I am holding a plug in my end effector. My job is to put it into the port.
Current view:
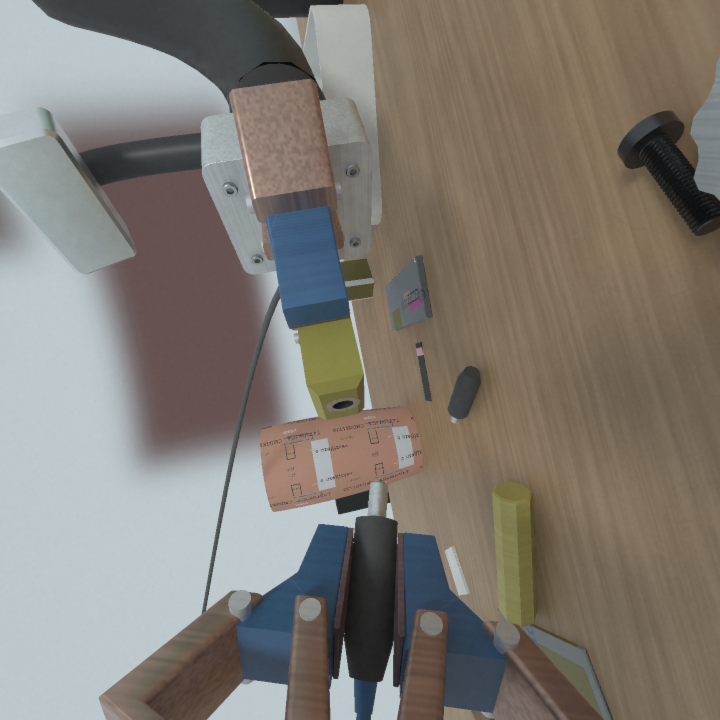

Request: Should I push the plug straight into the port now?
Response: Not yet. Swing the plug's rear end 17° to the right and 9° further from the camera, pivoting on its tip. Shift the plug 5.7 mm to the left and 17.2 mm nearer to the camera. Then slide it straight in.
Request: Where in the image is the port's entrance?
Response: (343, 404)
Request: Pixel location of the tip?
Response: (379, 482)
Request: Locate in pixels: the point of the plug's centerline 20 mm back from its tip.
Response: (374, 555)
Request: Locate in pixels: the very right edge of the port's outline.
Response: (353, 402)
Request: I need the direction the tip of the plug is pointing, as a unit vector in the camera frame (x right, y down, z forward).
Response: [0.10, -0.82, 0.56]
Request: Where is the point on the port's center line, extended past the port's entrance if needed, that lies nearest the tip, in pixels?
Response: (357, 478)
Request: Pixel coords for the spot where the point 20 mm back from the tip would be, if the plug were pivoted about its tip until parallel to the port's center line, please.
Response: (395, 554)
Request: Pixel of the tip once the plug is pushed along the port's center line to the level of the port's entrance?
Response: (364, 418)
